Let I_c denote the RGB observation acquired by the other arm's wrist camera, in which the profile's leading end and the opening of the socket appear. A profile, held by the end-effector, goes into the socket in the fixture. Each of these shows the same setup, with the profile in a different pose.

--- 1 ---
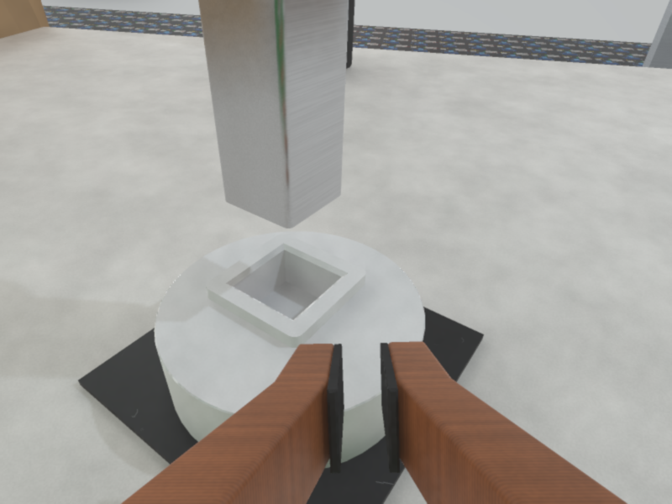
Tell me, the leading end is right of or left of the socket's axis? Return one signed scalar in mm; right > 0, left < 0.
0.0
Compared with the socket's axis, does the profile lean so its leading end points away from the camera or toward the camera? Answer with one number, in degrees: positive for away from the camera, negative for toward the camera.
0
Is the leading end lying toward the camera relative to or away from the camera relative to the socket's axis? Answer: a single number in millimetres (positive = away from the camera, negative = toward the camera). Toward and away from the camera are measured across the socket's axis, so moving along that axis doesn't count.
0.0
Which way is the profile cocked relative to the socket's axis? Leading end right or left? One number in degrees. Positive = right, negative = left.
0
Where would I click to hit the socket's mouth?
(288, 278)
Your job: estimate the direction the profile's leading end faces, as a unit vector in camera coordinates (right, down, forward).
[-0.03, 0.80, 0.60]

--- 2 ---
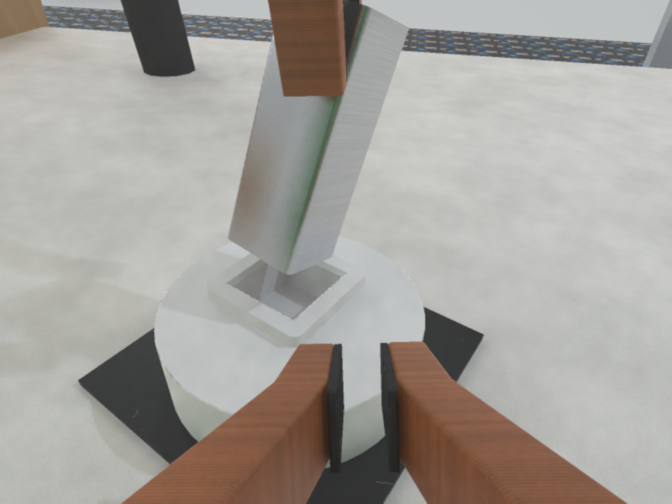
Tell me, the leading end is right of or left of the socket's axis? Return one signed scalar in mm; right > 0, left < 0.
-1.9
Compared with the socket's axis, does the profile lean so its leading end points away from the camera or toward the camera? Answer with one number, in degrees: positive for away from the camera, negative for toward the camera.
-9
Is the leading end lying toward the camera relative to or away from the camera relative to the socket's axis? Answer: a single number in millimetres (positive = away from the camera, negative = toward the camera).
-0.9
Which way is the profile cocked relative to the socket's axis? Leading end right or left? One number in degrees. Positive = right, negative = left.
-17
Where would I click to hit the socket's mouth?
(288, 278)
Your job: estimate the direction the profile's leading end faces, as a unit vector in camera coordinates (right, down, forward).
[-0.30, 0.86, 0.41]

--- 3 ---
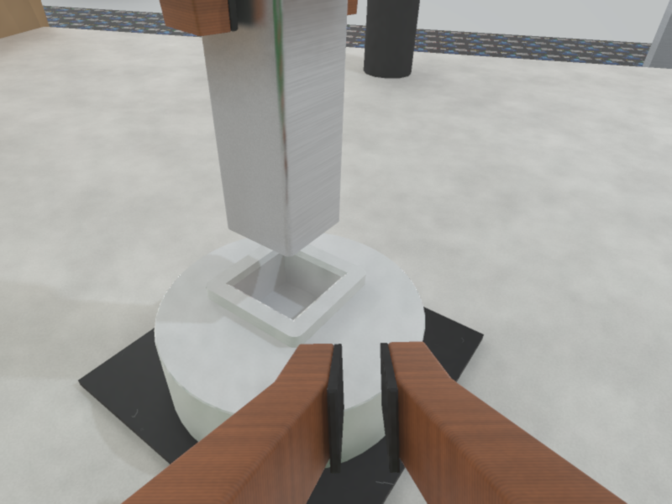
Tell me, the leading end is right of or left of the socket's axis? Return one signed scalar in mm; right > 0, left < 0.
-0.3
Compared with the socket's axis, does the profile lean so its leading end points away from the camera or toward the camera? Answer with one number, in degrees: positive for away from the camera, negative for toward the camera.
0
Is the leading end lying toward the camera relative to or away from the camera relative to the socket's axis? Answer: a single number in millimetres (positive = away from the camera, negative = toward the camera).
-0.4
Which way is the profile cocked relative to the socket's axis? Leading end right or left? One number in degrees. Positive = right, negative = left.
0
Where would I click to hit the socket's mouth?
(288, 278)
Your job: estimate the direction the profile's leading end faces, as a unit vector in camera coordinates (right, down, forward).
[-0.03, 0.80, 0.60]

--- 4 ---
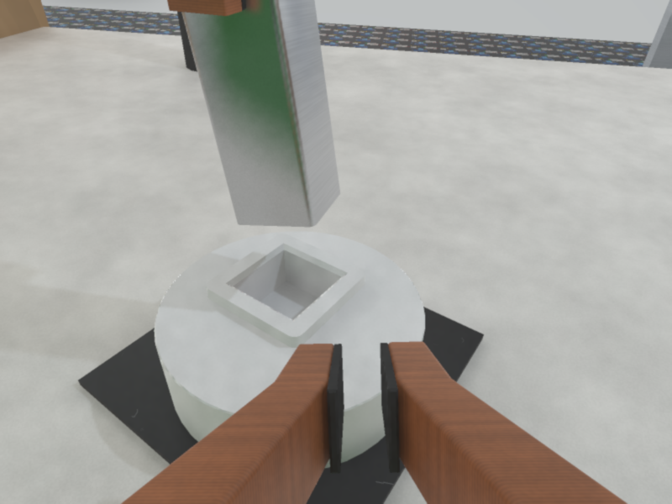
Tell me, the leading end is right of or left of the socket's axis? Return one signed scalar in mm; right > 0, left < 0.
2.2
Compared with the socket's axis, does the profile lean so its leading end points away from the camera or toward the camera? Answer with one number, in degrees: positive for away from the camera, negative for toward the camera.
-8
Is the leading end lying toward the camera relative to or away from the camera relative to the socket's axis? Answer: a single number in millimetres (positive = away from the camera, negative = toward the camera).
2.9
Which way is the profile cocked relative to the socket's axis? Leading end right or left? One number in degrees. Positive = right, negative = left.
8
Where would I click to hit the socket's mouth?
(288, 278)
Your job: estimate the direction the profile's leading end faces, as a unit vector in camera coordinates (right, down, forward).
[0.13, 0.86, 0.49]

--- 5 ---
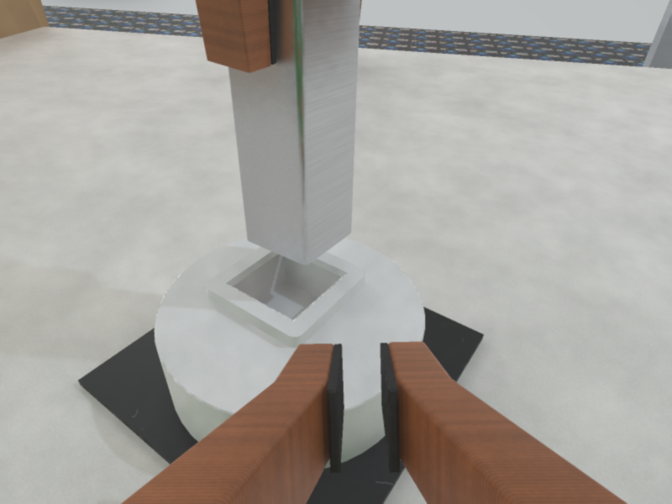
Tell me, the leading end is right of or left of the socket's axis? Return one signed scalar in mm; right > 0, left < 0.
5.3
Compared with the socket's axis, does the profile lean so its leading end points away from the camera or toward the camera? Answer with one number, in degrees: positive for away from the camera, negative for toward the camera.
-3
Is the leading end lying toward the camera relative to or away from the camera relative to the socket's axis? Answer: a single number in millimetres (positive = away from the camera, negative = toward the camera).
5.0
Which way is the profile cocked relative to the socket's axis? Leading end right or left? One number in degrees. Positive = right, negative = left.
1
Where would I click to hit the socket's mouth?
(288, 278)
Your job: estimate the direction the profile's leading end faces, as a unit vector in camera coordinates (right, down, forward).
[-0.02, 0.84, 0.55]

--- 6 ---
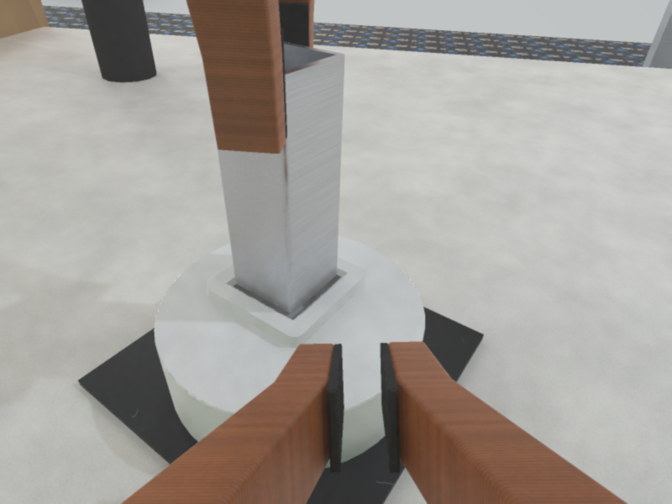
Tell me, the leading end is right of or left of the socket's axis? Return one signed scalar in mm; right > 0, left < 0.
-0.3
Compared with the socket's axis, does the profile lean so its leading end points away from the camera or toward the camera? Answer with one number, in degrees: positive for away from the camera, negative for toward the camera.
0
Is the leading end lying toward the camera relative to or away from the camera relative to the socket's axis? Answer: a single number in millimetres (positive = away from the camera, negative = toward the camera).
0.3
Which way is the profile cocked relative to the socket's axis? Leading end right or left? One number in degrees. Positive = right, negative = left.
0
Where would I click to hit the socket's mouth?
(288, 278)
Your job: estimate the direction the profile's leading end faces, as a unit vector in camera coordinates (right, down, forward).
[-0.03, 0.80, 0.60]

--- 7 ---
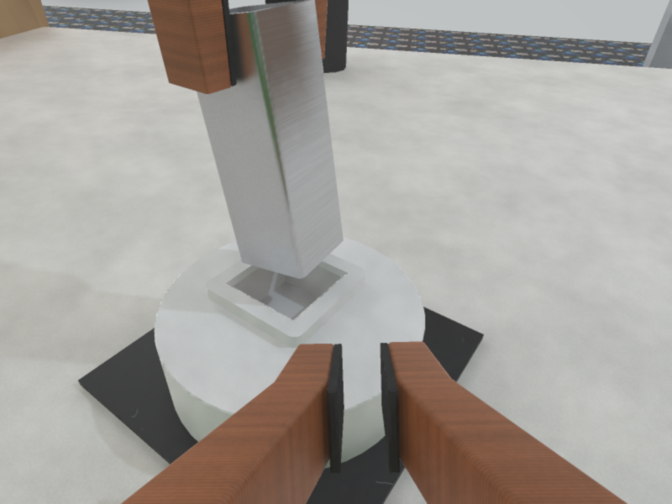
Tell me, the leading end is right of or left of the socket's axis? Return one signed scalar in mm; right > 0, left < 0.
2.5
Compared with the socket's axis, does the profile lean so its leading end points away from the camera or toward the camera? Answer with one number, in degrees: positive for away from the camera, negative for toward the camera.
-5
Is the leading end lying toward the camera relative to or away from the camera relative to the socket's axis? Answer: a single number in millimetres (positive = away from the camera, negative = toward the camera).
2.9
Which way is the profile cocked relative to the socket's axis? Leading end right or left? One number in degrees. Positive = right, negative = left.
7
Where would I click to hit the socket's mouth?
(288, 278)
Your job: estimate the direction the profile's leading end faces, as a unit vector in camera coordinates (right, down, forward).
[0.11, 0.84, 0.53]

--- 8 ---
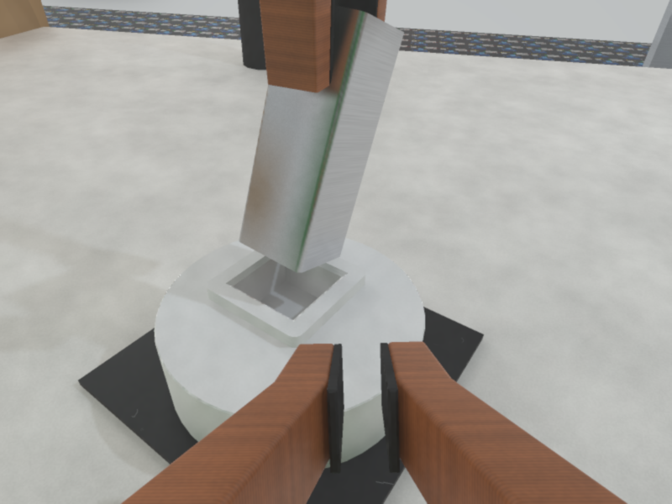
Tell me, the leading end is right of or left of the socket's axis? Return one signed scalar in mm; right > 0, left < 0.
1.7
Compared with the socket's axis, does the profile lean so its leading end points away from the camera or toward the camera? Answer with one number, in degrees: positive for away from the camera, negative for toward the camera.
-12
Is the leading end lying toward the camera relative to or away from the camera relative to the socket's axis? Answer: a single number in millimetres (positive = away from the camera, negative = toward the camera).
2.9
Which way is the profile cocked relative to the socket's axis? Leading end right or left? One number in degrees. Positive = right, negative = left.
-14
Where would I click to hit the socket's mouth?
(288, 278)
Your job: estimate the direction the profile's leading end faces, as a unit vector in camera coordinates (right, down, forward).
[-0.25, 0.89, 0.37]
